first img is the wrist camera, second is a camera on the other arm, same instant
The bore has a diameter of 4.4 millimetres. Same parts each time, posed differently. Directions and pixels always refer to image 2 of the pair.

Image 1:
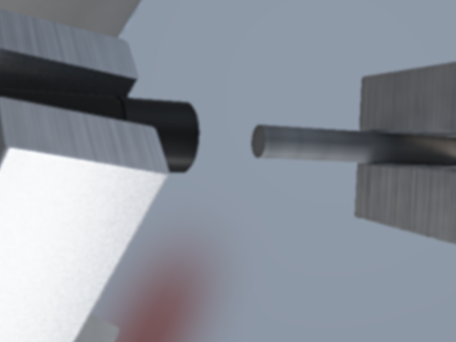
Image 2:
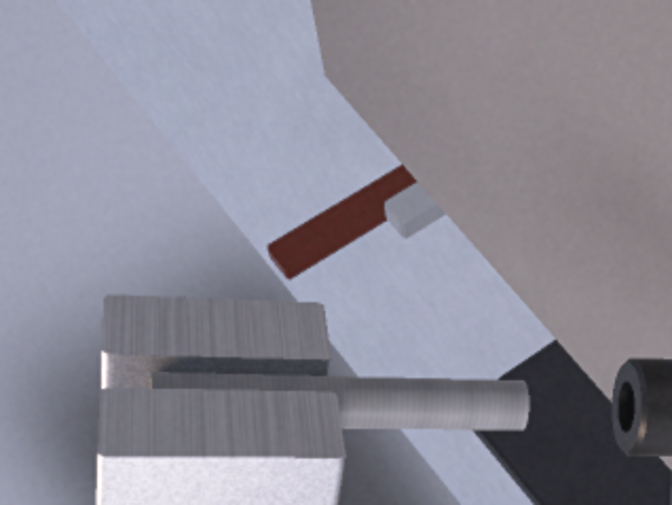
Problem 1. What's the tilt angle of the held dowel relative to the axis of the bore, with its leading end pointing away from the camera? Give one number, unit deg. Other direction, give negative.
0

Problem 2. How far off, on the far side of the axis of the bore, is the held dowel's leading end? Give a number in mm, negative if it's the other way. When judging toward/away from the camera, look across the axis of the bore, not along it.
0

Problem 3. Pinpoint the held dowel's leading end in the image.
(522, 405)

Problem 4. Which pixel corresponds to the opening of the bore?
(626, 407)

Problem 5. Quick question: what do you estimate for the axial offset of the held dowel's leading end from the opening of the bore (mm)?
9

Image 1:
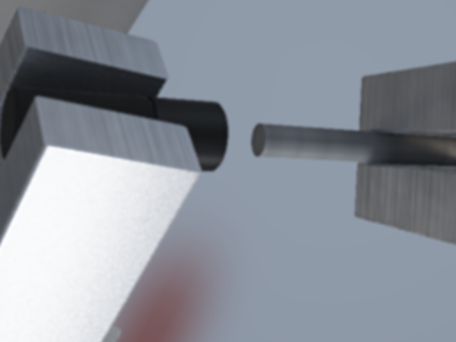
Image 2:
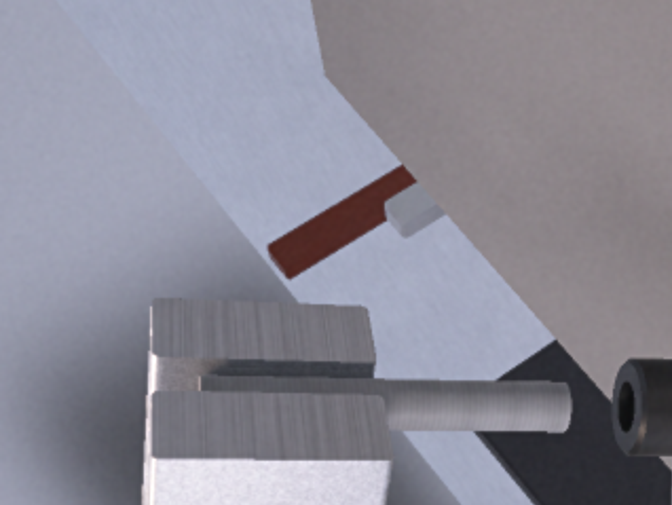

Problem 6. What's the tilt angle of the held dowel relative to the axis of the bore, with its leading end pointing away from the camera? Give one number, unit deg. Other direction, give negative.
0

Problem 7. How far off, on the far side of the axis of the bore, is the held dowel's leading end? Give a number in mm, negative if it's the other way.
0

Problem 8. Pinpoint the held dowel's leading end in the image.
(564, 406)

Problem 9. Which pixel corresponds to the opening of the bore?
(626, 407)

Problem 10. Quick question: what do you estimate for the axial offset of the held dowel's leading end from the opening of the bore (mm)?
6

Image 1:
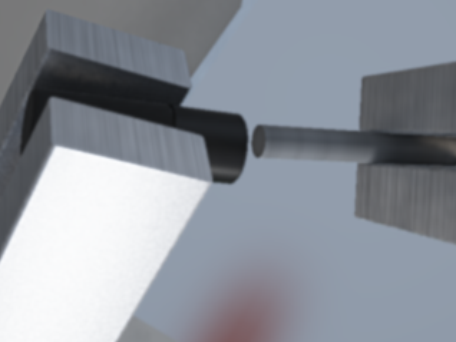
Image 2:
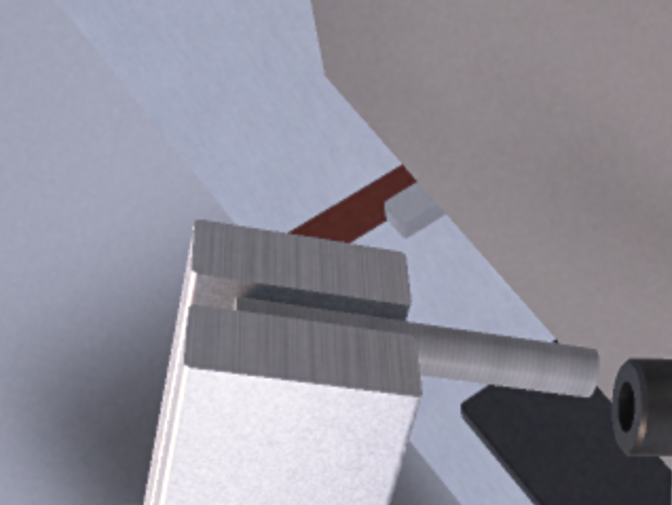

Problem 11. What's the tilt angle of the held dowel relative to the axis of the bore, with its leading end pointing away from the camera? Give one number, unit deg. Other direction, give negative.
1

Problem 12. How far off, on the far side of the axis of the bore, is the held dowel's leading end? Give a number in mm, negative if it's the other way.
-1

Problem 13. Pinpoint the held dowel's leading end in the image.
(590, 372)

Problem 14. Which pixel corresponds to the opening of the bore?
(626, 407)

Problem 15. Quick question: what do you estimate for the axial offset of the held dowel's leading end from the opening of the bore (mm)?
3

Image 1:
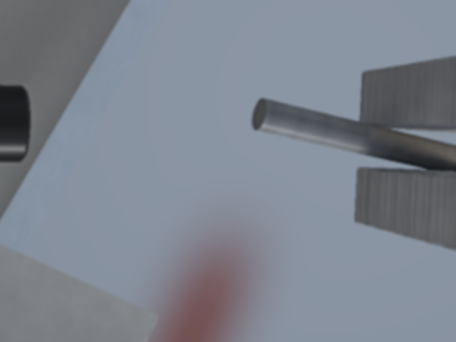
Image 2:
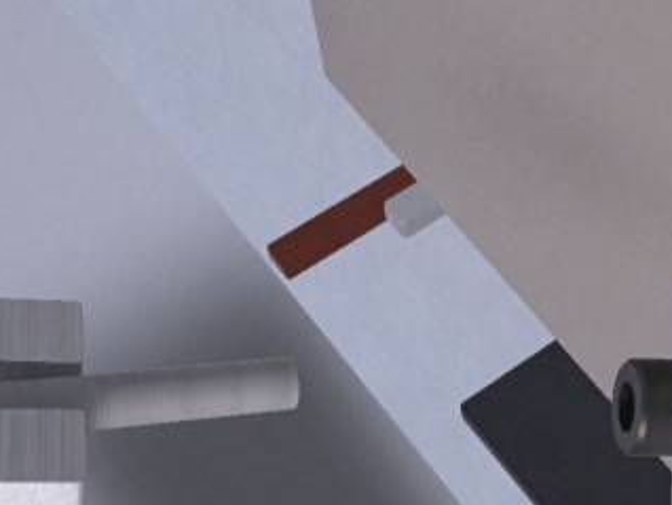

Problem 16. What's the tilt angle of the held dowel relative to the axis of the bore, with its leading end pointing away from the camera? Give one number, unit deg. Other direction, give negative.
9

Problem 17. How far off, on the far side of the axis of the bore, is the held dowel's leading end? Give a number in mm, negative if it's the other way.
1

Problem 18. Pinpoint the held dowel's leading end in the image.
(291, 382)

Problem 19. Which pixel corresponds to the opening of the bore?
(626, 407)

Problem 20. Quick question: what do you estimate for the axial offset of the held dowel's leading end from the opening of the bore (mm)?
28
